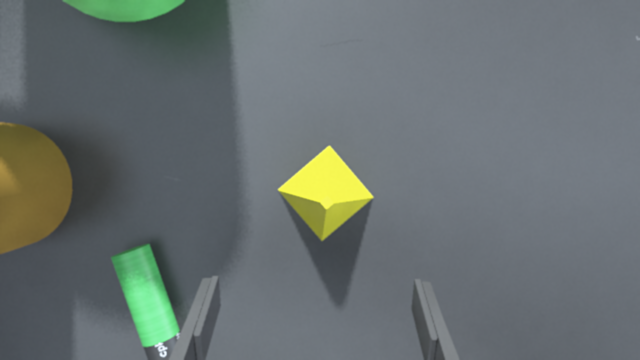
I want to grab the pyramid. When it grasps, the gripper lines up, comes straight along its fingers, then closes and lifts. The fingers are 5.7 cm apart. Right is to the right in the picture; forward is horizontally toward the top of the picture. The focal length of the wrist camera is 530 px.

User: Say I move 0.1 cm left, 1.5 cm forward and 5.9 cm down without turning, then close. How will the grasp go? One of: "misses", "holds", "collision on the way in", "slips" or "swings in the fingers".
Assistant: slips

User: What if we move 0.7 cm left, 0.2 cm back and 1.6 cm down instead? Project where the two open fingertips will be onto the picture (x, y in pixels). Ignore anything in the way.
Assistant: (207, 282) and (382, 285)

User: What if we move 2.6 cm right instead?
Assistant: (307, 290) and (499, 293)

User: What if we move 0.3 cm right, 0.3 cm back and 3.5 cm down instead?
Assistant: (246, 271) and (404, 274)

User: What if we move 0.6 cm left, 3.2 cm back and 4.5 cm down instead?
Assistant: (226, 340) and (374, 342)
